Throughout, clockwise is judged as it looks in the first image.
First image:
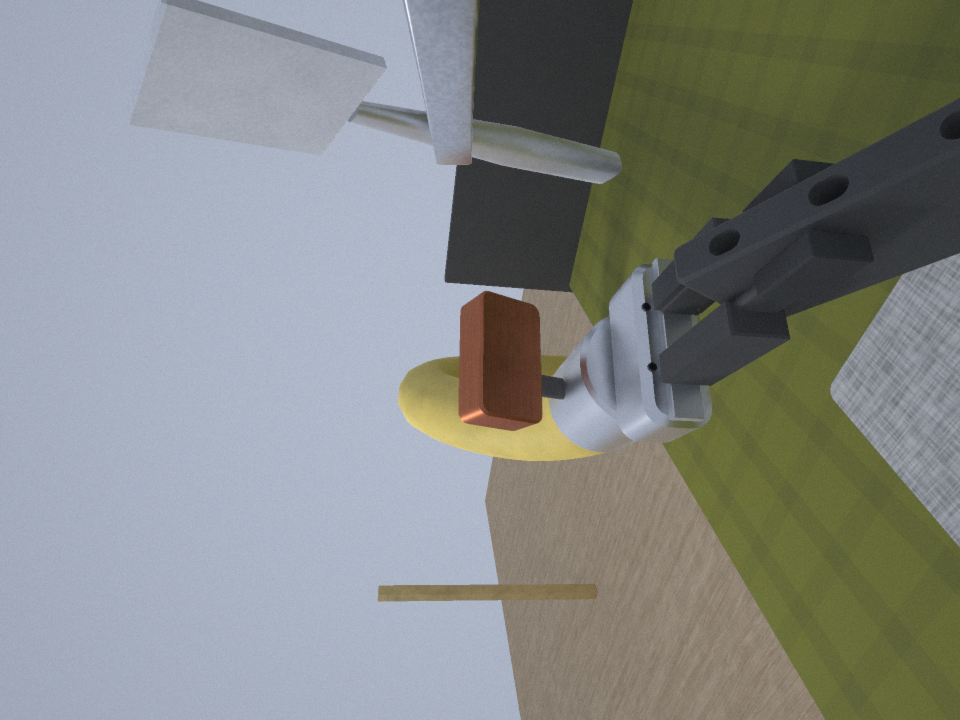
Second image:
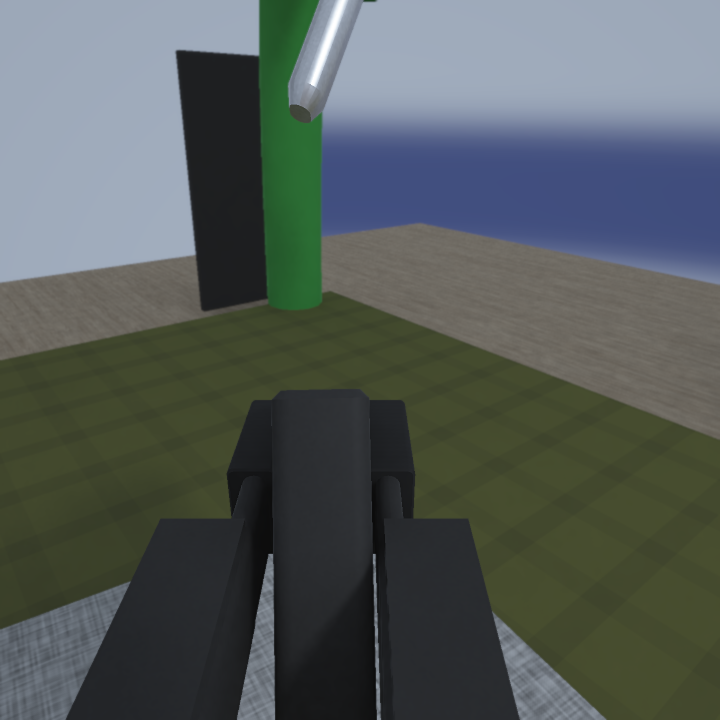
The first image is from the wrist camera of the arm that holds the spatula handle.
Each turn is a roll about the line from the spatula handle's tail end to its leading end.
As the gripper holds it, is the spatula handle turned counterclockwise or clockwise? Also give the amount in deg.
0°
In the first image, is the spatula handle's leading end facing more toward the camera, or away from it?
away
